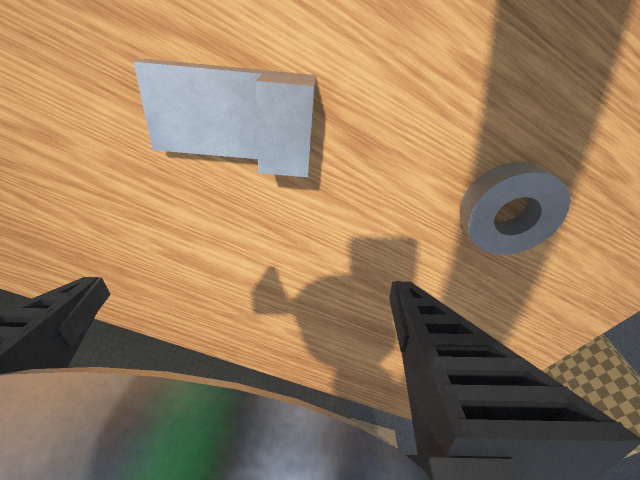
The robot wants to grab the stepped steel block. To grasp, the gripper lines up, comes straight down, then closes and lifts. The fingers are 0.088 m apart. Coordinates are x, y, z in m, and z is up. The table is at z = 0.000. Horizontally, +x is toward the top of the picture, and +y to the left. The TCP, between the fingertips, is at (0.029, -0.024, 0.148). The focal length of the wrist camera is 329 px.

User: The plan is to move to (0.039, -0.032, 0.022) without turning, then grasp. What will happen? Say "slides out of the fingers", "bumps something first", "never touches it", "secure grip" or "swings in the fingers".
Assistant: secure grip
